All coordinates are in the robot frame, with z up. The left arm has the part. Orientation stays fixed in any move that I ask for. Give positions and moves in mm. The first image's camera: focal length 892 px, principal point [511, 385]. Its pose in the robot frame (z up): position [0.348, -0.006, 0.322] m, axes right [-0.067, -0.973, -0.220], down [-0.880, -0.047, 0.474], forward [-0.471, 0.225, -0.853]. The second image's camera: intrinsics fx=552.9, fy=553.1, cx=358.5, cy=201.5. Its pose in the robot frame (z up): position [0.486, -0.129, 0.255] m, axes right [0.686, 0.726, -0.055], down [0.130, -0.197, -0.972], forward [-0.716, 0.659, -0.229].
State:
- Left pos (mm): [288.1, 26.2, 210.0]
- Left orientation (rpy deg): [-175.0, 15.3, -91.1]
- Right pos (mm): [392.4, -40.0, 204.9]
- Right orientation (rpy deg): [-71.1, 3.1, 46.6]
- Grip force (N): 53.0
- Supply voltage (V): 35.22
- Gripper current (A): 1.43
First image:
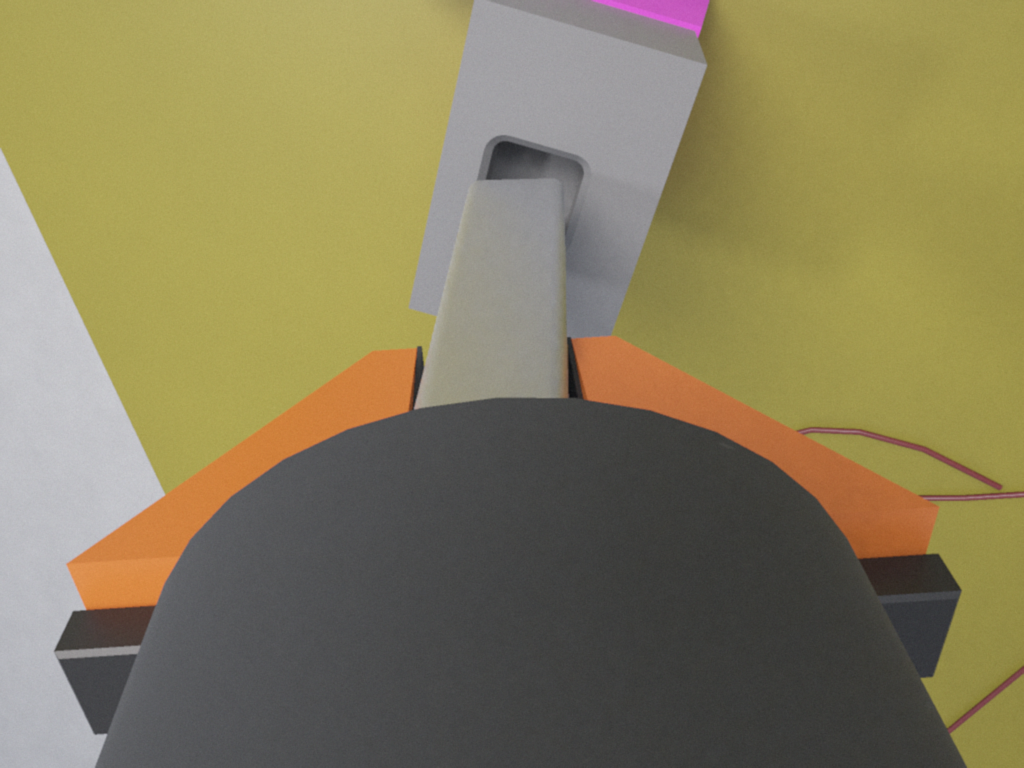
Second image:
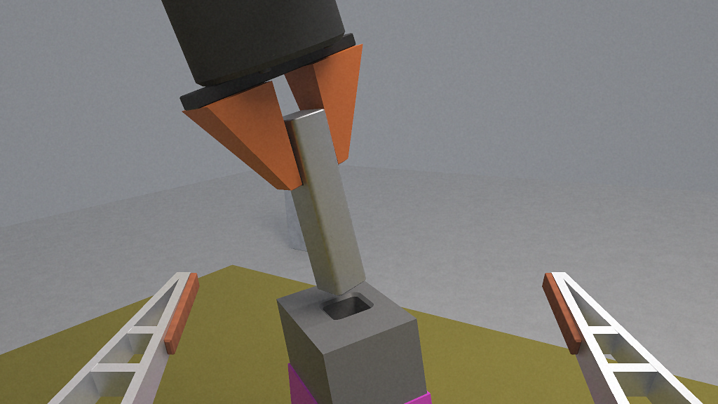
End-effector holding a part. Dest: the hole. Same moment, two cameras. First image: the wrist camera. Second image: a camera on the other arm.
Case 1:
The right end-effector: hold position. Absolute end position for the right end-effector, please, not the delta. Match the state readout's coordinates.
[392.4, -40.0, 204.9]
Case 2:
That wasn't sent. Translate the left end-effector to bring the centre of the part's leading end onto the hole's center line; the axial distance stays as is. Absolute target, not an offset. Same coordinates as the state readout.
[290.0, 24.9, 209.9]
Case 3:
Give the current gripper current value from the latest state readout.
1.43 A
